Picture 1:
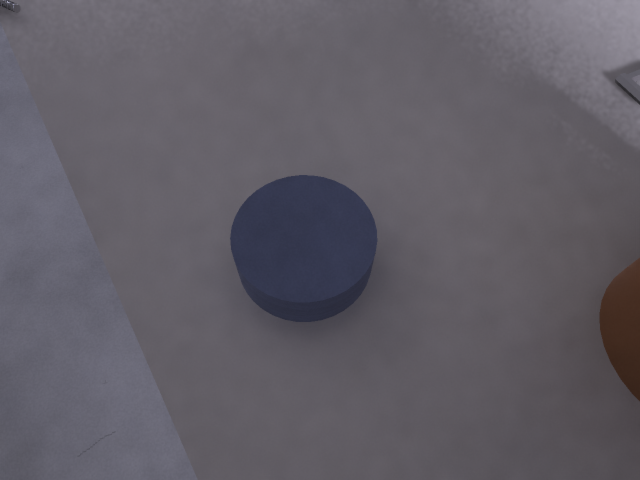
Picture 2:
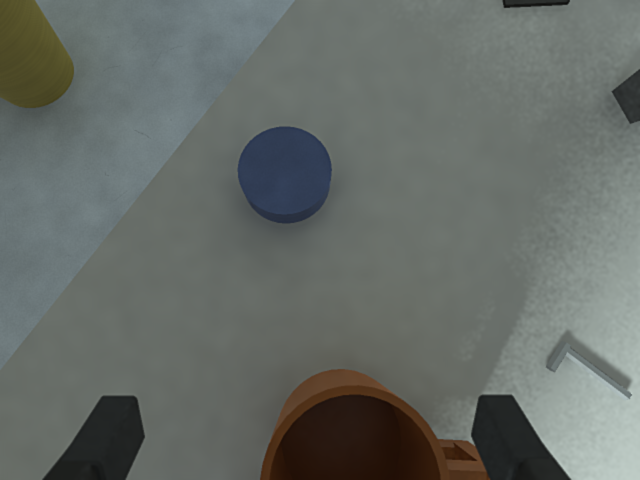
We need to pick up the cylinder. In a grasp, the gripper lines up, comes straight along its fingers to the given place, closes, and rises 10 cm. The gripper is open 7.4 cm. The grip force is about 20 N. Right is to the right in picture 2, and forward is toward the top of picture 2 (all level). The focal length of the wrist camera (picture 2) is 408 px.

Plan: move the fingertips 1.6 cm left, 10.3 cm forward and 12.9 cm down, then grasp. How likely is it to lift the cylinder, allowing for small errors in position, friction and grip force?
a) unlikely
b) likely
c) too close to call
a

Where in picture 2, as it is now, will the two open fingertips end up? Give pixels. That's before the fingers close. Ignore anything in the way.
[219, 184] and [345, 185]

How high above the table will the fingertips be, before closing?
2.2 cm
